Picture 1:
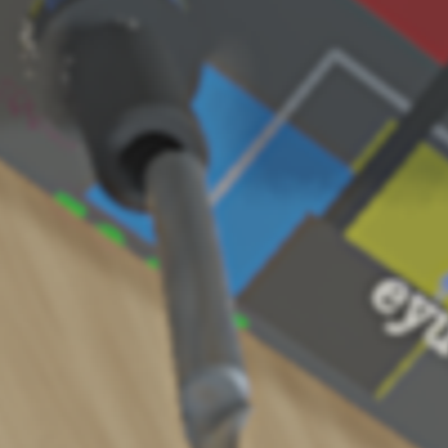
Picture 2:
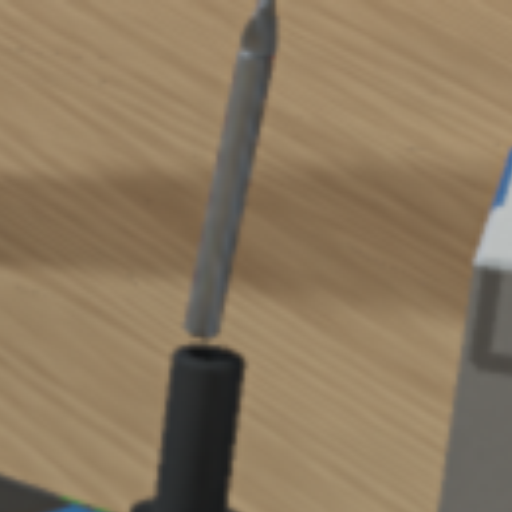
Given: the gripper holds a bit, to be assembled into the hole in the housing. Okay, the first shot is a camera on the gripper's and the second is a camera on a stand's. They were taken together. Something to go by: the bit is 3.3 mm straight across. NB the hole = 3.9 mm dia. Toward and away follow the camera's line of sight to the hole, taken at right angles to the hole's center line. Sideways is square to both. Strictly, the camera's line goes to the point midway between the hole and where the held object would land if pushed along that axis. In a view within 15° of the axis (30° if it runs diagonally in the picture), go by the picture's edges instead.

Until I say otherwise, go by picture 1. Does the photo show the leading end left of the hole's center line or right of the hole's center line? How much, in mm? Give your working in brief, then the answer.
Leading end at (174, 176), hole at (152, 162)
Gap along the axis ≈ 1.7 mm
Pushed straight in, it lands at (170, 165)
Its miss has a component of 15.9 px right
Scale that way ≈ 18.32 px/mm
Offset = 15.9 / 18.32 = 0.9 mm
Answer: 0.9 mm right
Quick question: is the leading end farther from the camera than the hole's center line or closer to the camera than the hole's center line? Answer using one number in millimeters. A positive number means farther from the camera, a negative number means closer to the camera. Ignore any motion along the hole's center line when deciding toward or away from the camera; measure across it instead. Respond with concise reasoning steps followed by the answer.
Picture 1: leading end at (174, 176), hole at (152, 162)
Picture 2: leading end at (200, 333), hole at (209, 354)
Let g be the gap along the axis, d the offset away from picture 1's camera, and s the offset to the right in picture 1
s ≈ 0.9 mm
In picture 1 it looks 1.1 mm out along the axis: 0.4 g + 0.92 d - 0.01 s = 1.1
In picture 2 it looks 1.6 mm out along the axis: 0.96 g + 0.26 d - 0.13 s = 1.6
Solving: g = 1.7 mm, d = 0.5 mm
Answer: +0.5
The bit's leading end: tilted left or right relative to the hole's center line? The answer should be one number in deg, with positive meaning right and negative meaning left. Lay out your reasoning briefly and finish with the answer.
Leading end at (174, 176)
20 mm back along its center line: (205, 345)
If it were straight, that would be at (236, 338)
The difference has a component of 32.1 px left
At about 21.72 px/mm, that's 32.1 / 21.72 = 1.5 mm
Its rear end leans asin(1.5 / 20) = 4° that way, so its leading end points right
Answer: +4
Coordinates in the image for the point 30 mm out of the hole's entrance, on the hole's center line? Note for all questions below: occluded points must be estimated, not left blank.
(245, 420)
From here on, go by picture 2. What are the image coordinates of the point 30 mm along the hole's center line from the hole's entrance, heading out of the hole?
(251, 16)
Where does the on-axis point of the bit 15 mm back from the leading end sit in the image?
(233, 167)
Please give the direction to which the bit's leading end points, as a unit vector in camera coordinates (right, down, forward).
[-0.18, 0.90, 0.40]
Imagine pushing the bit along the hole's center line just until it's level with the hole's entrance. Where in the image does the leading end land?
(198, 352)
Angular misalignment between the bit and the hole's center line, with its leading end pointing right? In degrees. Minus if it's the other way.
-4
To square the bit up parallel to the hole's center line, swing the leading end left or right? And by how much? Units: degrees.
4° right
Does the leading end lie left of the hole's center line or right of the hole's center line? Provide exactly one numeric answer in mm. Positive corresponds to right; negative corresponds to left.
-1.0
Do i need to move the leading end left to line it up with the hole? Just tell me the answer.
No
